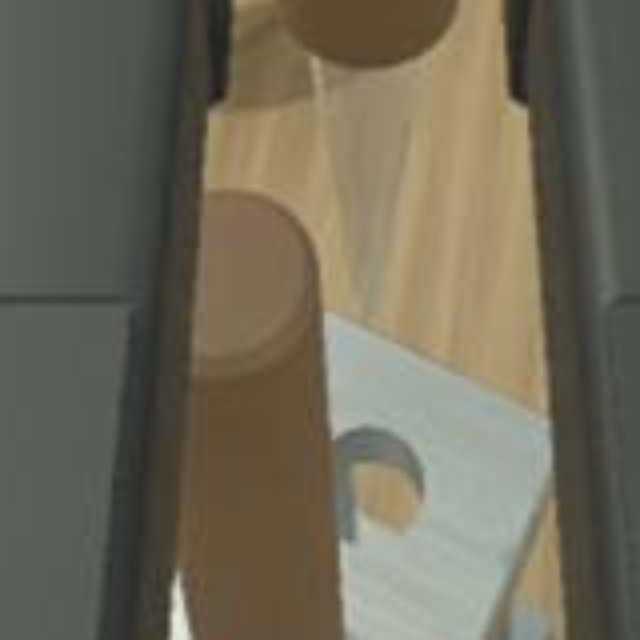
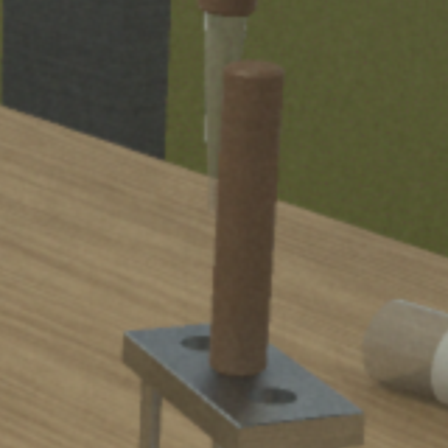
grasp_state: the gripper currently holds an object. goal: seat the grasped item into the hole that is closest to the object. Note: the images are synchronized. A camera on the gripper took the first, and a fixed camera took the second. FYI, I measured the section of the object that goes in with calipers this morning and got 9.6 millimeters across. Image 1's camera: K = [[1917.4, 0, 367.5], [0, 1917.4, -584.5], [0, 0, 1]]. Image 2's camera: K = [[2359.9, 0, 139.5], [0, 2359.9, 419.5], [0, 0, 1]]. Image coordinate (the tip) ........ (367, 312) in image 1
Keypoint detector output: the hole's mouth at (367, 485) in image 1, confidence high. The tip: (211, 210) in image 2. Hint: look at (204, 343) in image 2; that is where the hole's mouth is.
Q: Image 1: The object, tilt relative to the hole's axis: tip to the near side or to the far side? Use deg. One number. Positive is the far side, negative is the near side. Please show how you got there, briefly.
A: If it were straight, the object would be seen about 27° from end-on
It's seen about 27° from end-on
Its upper end leans 27 - 27 = 0°
Final answer: 0
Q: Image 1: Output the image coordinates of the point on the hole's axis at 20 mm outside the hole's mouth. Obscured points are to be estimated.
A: (362, 383)
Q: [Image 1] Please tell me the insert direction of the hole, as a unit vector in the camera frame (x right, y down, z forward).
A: [0.02, 0.79, 0.61]
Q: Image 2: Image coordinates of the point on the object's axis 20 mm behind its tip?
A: (218, 124)
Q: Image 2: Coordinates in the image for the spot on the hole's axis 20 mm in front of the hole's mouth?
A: (208, 260)
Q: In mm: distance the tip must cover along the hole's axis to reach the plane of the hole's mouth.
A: 31.6 mm
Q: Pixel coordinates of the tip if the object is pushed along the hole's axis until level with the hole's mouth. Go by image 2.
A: (205, 342)
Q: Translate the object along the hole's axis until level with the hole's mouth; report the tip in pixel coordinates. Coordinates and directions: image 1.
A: (374, 480)
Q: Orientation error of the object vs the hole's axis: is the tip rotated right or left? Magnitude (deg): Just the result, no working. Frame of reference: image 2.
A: 1 degree left
